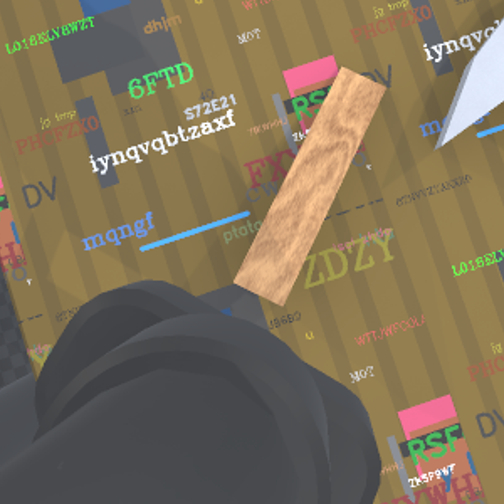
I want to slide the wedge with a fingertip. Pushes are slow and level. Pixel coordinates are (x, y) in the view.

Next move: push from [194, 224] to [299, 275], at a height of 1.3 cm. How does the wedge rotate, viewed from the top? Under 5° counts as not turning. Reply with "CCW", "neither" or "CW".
CCW
